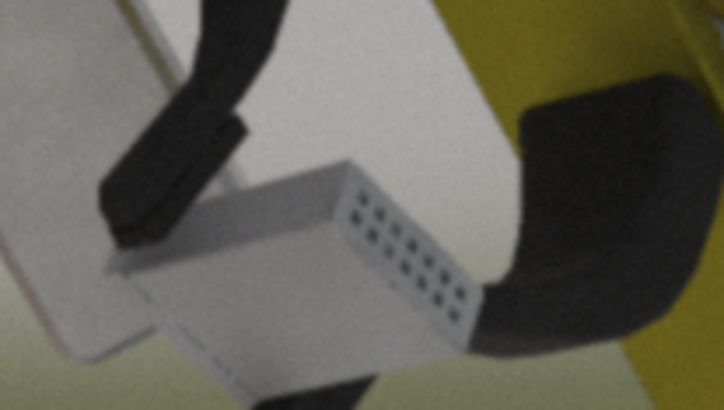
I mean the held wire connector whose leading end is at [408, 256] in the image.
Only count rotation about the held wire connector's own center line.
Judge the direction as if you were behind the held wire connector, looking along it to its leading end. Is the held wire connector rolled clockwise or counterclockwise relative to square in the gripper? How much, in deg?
Clockwise, 18.3 deg
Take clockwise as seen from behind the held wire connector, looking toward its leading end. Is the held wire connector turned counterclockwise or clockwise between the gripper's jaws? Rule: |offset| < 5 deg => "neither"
Clockwise
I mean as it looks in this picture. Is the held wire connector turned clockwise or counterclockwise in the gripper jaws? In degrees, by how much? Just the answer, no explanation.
Counterclockwise, 18.3 deg
